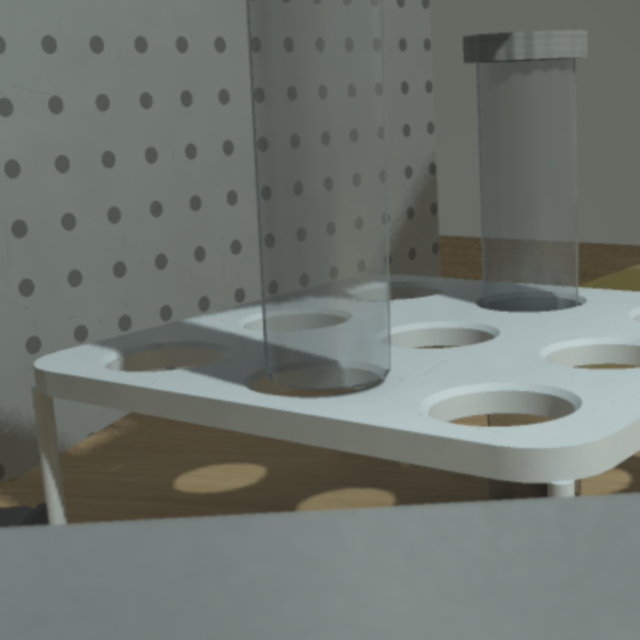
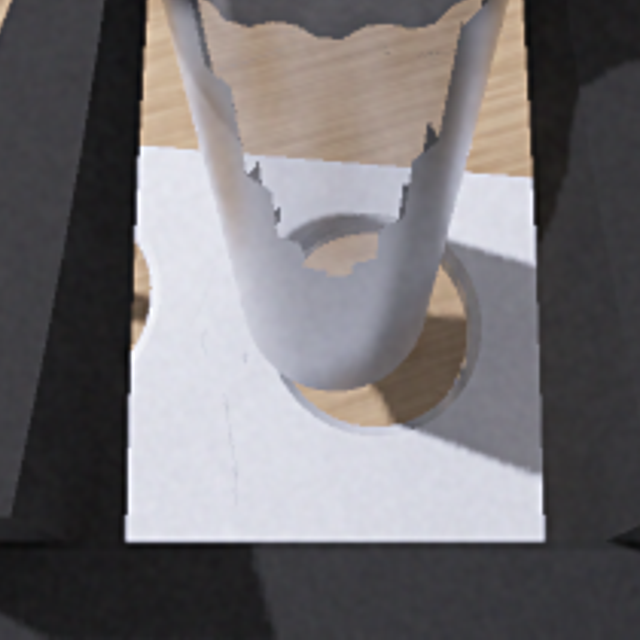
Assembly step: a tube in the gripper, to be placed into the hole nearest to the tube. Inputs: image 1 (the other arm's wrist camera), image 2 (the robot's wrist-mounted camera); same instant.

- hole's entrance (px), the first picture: x=315, y=377
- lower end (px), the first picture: x=328, y=373
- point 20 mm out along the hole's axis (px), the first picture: x=310, y=293
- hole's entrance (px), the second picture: x=374, y=320
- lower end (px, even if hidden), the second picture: x=335, y=295
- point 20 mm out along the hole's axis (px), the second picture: x=384, y=292
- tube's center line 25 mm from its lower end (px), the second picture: x=335, y=251
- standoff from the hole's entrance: 2.3 mm
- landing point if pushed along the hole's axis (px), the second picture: x=334, y=299
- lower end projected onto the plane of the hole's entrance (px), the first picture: x=329, y=382
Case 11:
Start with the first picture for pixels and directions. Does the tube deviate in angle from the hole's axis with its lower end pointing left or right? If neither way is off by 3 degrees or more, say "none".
none
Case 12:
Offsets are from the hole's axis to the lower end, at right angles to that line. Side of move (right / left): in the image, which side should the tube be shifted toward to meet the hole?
Left
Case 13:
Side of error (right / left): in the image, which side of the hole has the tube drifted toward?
Right
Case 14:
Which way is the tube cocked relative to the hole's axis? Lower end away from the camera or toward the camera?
away
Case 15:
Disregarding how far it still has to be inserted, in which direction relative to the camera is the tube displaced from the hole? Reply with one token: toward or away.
toward
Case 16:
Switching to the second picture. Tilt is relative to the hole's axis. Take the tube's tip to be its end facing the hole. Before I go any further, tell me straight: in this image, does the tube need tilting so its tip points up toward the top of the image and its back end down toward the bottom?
Yes
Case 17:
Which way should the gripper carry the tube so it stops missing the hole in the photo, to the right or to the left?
It should carry it to the right.
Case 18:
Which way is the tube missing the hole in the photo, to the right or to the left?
It's missing it to the left.
